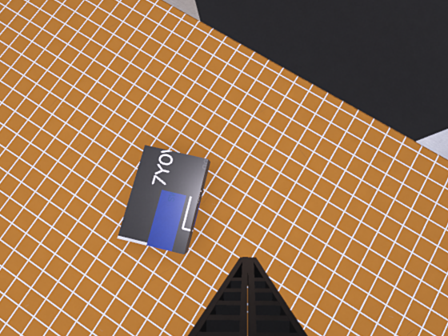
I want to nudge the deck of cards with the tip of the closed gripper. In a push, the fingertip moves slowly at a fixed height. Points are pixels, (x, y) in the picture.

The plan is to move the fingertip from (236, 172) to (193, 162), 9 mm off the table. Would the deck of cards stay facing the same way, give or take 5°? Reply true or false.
false
